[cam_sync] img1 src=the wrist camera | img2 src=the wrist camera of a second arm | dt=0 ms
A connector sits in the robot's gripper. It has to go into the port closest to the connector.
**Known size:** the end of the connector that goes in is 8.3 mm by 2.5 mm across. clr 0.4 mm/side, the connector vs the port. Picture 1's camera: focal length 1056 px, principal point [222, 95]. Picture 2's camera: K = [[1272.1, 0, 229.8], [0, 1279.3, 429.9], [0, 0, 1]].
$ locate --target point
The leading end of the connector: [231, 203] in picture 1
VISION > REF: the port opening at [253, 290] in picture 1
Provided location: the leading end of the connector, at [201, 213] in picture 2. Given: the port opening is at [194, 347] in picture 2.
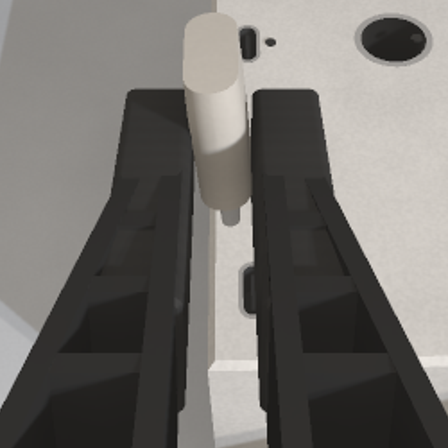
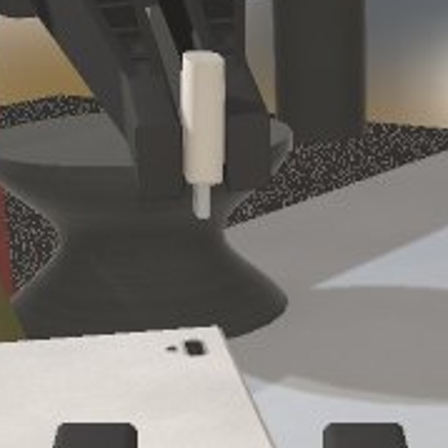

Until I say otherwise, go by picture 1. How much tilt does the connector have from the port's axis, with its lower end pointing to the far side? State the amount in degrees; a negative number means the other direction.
-1
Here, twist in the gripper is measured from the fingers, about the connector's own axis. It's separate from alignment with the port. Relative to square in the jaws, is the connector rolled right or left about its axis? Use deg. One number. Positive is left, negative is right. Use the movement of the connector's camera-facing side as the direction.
0
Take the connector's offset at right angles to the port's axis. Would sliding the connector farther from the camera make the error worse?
No
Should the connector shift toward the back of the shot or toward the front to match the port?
Toward the back
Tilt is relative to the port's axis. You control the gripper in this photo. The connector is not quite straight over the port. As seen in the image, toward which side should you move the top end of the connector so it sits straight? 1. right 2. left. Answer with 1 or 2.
1
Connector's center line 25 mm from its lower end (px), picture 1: [213, 71]
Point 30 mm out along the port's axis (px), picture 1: [249, 166]
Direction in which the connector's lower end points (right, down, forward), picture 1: [0.09, 0.71, 0.70]
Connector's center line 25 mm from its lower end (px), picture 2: [203, 76]
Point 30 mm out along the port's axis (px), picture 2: [187, 192]
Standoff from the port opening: 25.3 mm
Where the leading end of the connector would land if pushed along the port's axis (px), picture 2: [206, 342]
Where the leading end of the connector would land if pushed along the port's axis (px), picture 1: [236, 305]
